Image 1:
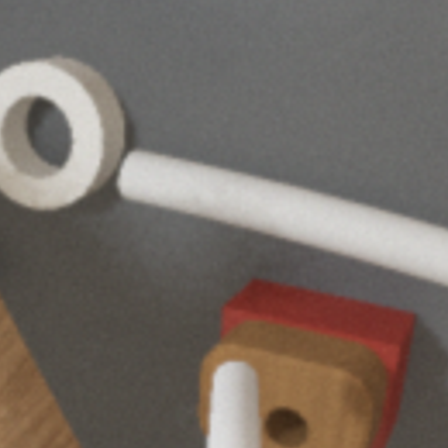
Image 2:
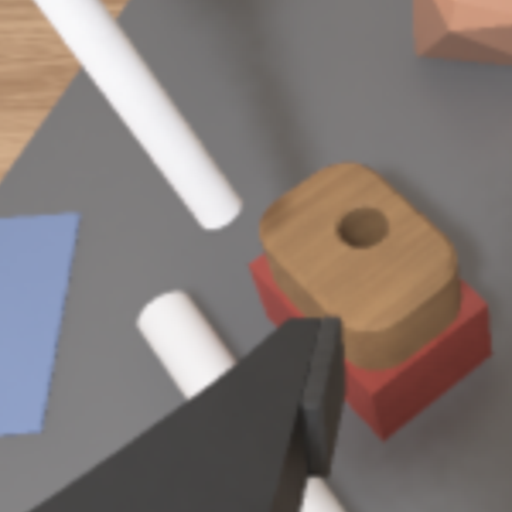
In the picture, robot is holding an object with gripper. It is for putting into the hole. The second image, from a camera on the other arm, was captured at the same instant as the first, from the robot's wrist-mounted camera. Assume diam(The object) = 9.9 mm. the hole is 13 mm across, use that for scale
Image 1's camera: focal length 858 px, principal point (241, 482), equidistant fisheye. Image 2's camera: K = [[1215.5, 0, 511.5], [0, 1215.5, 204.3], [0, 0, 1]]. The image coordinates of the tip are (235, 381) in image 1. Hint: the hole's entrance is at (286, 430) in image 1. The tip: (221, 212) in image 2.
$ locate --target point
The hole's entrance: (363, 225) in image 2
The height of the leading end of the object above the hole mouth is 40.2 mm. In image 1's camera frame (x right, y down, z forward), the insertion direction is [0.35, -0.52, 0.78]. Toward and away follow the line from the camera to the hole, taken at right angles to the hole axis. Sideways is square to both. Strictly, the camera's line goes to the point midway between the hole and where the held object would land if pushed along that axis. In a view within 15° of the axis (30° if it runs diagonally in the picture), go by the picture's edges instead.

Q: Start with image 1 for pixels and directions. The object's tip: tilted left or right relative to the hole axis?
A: Left

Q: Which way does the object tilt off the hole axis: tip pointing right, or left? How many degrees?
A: Left, 15°

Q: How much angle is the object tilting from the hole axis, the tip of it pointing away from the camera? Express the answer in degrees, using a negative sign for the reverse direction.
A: 15

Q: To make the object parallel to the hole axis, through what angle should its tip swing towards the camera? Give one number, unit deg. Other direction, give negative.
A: 15

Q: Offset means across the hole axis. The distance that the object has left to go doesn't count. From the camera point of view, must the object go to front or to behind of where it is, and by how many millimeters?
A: To behind, 29.9 mm
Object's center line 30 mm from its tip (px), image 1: (234, 438)
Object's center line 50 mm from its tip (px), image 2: (91, 32)
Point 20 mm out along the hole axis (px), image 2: (352, 177)
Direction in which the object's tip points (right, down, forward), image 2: [0.34, 0.69, 0.63]
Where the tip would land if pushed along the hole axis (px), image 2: (257, 309)
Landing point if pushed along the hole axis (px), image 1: (290, 317)

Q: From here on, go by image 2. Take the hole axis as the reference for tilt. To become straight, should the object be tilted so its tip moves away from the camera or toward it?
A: It should be tilted so its tip moves away from the camera.

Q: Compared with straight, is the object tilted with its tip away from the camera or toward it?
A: It's tilted with its tip toward the camera.

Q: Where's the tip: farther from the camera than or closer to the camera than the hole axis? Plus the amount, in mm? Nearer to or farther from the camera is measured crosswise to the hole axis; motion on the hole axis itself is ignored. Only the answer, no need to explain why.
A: Closer, 15.8 mm

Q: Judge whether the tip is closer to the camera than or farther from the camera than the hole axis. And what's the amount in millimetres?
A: Closer, 15.8 mm
